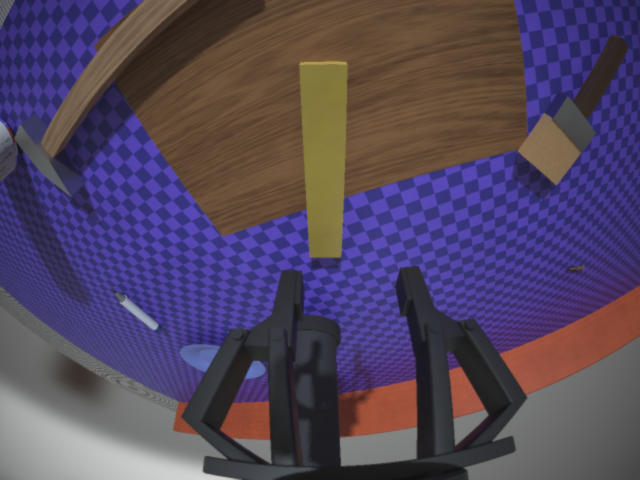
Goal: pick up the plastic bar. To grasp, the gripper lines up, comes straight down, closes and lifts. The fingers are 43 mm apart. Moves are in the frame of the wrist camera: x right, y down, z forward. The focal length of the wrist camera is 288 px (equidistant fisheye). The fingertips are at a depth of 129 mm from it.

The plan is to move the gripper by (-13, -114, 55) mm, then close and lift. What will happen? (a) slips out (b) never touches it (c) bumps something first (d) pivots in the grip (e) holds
e

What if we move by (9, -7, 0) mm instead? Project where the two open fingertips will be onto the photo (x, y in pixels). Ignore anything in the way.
(324, 264) and (416, 261)

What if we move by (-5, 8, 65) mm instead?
(301, 278) and (364, 276)
